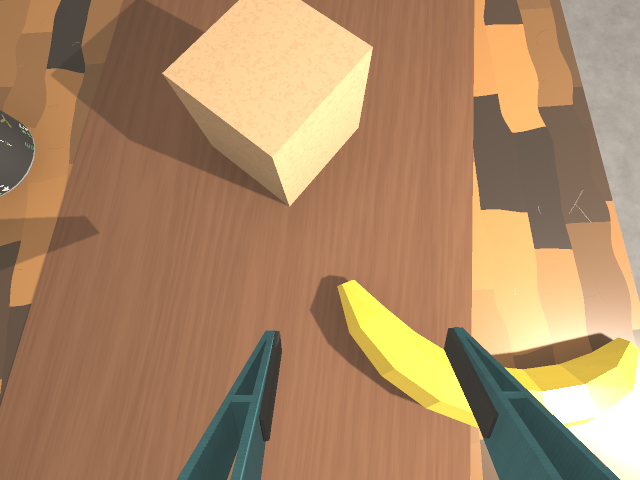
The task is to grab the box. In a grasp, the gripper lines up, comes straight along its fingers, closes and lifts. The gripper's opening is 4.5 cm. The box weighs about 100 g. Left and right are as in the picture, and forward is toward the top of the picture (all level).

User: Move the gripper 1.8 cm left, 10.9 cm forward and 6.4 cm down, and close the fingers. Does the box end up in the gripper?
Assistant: No

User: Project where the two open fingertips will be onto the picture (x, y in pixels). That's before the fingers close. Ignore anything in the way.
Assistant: [269, 121] and [351, 119]

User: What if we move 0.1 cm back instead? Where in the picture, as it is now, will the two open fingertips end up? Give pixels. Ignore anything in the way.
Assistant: [281, 345] and [445, 343]

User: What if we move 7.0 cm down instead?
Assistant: [300, 327] and [392, 325]

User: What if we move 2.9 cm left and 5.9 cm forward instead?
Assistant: [196, 146] and [338, 142]

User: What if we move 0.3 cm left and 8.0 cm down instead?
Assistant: [296, 326] and [382, 324]

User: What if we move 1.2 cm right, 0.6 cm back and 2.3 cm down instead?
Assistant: [324, 354] and [456, 351]

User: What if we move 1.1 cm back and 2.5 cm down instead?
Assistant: [290, 368] and [420, 366]
